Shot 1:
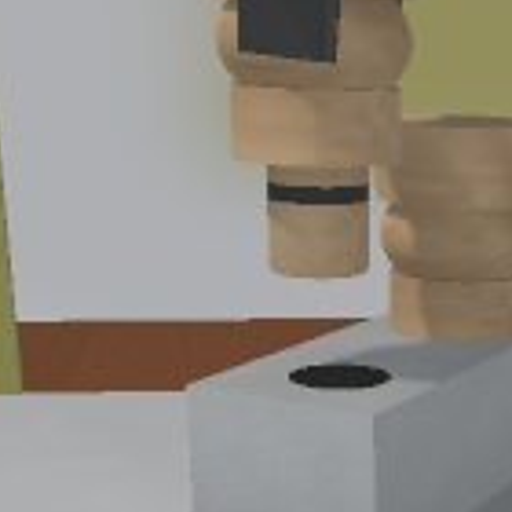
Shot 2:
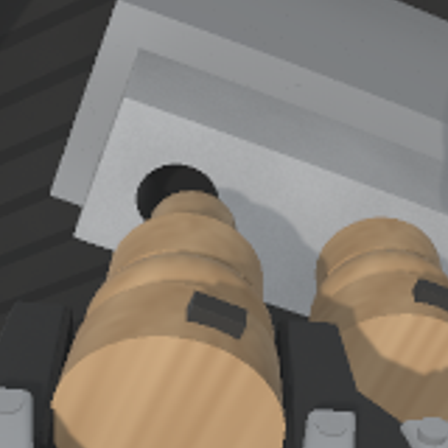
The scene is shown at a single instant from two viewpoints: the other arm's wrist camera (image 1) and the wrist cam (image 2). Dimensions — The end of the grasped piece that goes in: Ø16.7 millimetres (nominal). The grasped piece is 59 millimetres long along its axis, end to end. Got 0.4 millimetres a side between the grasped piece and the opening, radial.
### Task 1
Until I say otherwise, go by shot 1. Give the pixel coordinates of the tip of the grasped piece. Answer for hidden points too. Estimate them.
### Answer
(319, 270)
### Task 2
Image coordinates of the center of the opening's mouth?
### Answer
(339, 376)
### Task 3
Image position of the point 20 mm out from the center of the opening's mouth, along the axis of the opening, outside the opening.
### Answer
(338, 259)
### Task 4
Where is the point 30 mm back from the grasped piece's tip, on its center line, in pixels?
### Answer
(315, 85)
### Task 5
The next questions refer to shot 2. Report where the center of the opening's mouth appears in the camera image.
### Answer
(177, 201)
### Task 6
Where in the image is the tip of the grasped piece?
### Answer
(192, 227)
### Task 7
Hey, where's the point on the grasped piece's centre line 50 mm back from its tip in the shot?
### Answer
(171, 393)
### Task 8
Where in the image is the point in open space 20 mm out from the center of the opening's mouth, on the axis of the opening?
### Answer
(169, 251)
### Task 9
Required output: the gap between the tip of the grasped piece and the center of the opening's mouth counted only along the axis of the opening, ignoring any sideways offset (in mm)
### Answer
17.3 mm
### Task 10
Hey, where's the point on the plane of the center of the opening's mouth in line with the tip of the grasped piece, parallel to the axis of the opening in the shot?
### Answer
(197, 184)
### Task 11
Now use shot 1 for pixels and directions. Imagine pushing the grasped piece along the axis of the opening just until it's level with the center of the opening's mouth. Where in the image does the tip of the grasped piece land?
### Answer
(321, 369)
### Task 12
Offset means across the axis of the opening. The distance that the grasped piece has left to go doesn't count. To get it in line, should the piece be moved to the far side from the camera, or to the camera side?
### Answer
To the camera side, 5.0 mm.
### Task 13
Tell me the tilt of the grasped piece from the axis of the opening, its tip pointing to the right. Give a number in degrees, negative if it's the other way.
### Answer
0
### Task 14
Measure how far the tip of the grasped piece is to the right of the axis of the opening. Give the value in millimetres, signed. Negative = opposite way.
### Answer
-3.1
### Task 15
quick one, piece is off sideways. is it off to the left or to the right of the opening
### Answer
to the left
